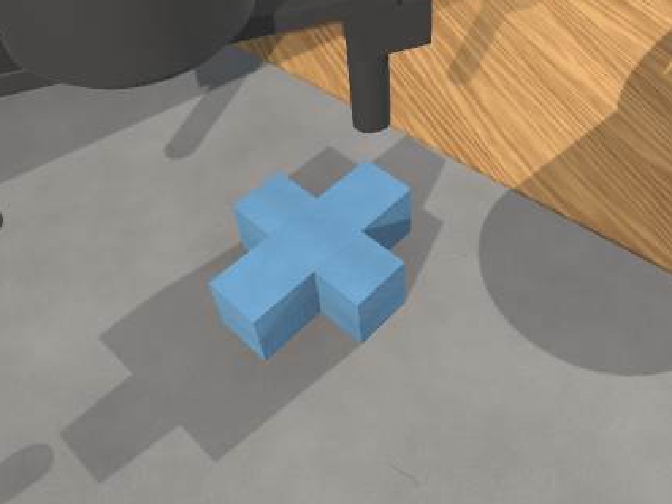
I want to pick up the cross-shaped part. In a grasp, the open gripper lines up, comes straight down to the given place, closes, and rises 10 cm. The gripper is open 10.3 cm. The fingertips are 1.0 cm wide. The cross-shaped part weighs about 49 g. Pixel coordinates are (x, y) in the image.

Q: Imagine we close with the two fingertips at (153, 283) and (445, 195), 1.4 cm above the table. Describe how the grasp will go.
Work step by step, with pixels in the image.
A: Way in: clear.
The fingers overlap it by 0.9 cm from their tips.
Width at the pads: 5.2 cm
Once gripped, the pads press on it about 20° from head-on.
Weight: about 49 g
Center of mass: (318, 254), 0.9 cm horizontally from the middle of where it's gripped
The pads can hold that.
Answer: It's held firmly, and lifts cleanly.
